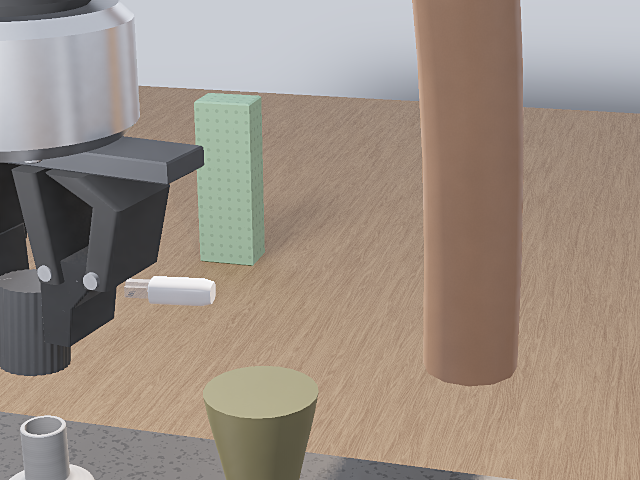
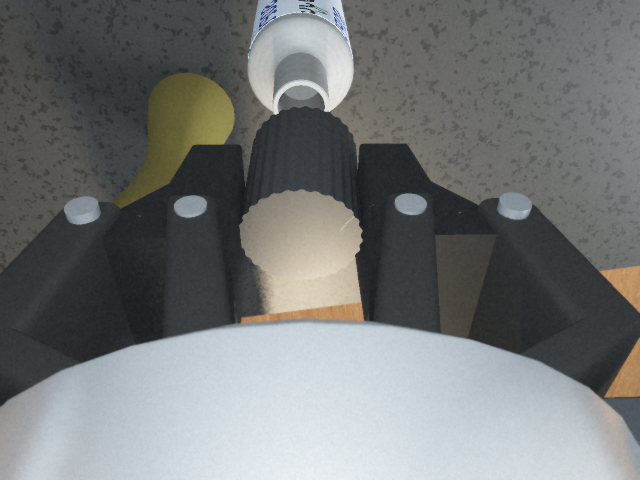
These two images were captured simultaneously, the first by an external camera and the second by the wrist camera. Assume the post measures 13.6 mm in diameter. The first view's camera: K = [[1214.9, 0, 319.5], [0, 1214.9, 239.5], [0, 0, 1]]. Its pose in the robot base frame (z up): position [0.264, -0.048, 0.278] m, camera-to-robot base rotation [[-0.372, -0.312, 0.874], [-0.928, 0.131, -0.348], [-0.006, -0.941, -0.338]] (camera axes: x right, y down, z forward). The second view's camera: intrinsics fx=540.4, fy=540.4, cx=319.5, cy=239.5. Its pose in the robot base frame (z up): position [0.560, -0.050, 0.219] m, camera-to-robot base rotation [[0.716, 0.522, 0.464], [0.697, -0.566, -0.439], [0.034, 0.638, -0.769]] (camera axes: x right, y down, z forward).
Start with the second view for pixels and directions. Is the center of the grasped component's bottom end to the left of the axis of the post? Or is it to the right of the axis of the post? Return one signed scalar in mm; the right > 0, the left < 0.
0.5
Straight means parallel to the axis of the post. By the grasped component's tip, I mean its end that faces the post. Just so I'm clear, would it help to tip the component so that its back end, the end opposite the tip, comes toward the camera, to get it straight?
Yes
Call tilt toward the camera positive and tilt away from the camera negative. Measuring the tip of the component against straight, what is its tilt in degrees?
+4.1°
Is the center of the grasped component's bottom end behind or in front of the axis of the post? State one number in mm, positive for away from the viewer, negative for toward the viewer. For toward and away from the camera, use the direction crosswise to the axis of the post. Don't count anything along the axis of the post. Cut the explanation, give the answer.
-0.5
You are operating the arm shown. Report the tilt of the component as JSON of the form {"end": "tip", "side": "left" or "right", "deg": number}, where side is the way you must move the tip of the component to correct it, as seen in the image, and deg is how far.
{"end": "tip", "side": "left", "deg": 2.2}
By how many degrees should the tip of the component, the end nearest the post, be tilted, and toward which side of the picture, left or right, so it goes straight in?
2.2° to the left
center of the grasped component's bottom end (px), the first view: (34, 362)
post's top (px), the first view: (43, 425)
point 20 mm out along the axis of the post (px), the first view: (37, 366)
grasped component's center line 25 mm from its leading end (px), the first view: (33, 282)
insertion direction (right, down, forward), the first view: [0.01, 0.94, 0.34]
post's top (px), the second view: (301, 107)
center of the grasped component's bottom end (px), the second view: (304, 152)
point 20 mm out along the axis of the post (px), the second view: (301, 151)
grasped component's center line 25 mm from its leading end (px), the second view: (300, 236)
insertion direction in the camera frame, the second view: [-0.03, -0.64, 0.77]
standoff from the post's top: 21.5 mm
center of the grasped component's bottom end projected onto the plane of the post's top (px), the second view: (303, 105)
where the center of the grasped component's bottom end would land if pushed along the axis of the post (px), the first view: (40, 426)
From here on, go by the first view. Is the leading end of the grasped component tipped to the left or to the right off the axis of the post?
left
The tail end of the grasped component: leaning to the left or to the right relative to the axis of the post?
right
